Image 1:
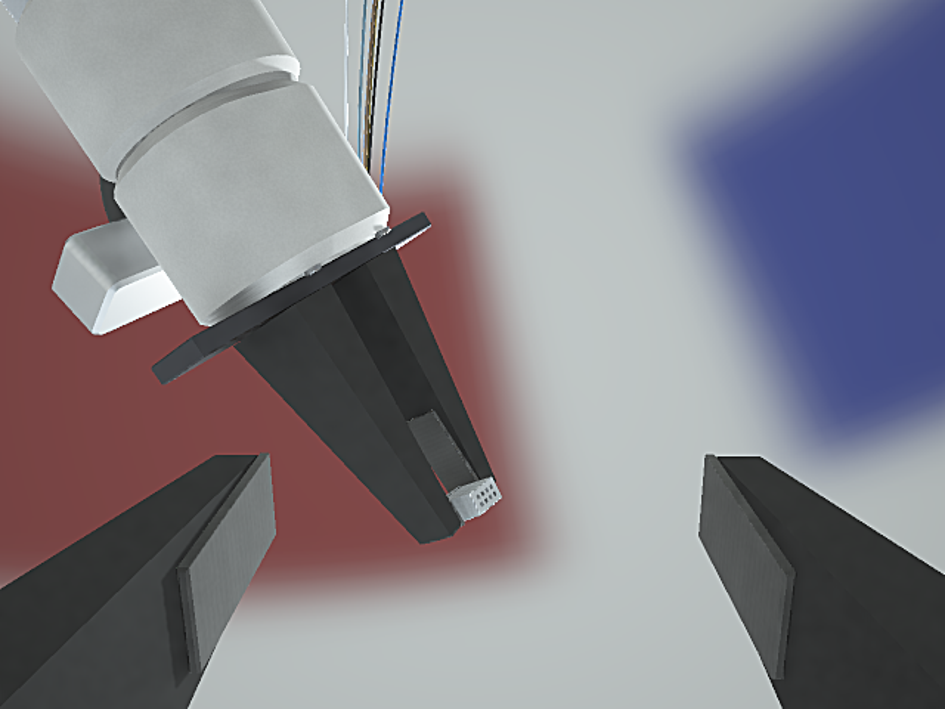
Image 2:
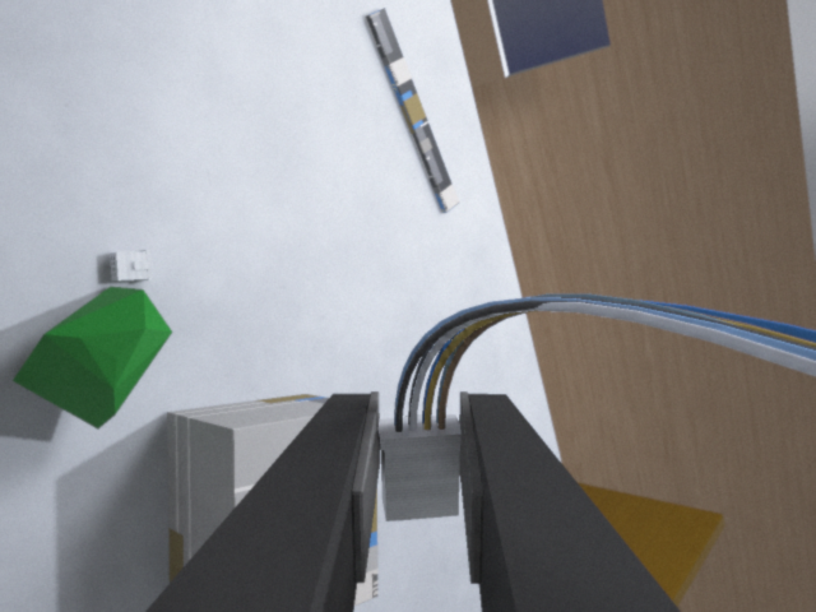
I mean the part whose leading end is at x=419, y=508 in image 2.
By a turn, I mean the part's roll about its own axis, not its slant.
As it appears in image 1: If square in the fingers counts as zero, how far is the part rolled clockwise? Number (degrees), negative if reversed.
9
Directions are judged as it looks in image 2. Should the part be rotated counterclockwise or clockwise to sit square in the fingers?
clockwise
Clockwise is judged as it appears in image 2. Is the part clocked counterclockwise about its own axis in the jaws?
yes
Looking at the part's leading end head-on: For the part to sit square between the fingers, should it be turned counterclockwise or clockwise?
counterclockwise
